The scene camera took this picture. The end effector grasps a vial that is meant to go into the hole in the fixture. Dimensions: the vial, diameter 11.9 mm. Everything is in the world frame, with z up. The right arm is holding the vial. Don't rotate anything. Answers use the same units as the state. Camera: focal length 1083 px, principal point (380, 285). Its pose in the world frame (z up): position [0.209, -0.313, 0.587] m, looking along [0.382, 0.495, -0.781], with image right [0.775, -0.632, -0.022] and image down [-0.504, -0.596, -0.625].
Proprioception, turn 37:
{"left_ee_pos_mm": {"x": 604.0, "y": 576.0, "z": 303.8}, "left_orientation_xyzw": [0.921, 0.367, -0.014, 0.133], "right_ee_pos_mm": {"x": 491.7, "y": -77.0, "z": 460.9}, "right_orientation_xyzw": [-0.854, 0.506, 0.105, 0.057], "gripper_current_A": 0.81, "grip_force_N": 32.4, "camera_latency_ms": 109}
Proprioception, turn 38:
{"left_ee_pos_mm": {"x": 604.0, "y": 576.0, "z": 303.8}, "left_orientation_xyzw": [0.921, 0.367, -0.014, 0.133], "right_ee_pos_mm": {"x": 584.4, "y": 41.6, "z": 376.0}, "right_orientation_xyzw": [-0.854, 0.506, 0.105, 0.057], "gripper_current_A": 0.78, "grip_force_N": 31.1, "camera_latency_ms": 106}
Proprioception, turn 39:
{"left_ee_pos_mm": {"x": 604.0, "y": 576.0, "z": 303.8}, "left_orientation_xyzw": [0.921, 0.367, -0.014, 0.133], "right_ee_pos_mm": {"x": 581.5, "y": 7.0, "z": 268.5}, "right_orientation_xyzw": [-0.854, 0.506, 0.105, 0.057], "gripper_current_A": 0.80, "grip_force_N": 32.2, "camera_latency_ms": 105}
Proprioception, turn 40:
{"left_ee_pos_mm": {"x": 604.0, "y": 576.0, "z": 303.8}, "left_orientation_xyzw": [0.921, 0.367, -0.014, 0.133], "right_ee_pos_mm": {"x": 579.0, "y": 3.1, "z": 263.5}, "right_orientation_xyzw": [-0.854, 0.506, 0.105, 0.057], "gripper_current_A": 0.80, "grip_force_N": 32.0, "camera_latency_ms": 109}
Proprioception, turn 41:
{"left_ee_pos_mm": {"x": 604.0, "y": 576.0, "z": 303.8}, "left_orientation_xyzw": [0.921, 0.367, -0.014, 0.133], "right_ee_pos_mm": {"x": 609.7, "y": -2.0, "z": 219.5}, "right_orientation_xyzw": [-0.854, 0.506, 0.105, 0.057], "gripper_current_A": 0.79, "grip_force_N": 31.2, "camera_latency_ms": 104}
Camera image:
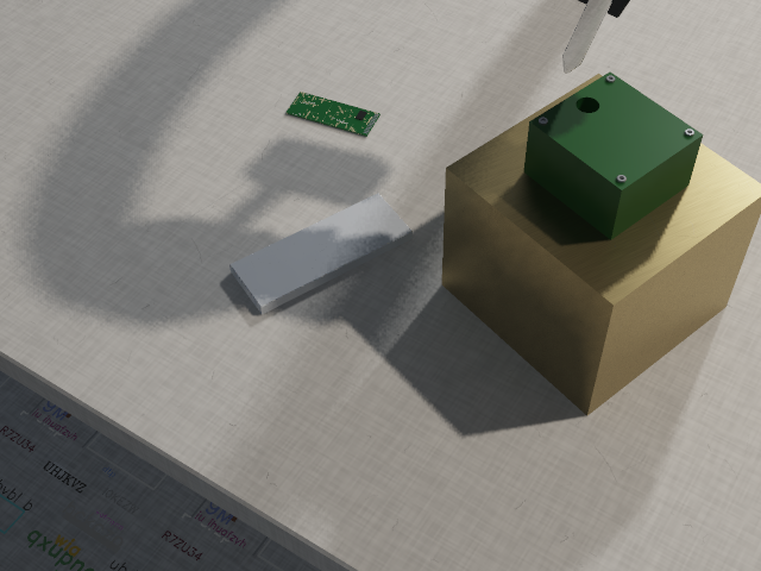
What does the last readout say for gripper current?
0.79 A

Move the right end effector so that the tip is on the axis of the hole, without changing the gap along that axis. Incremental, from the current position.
{"x": -10.8, "y": -28.2, "z": 0.0}

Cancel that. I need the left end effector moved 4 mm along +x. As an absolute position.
{"x": 608.0, "y": 576.0, "z": 303.8}
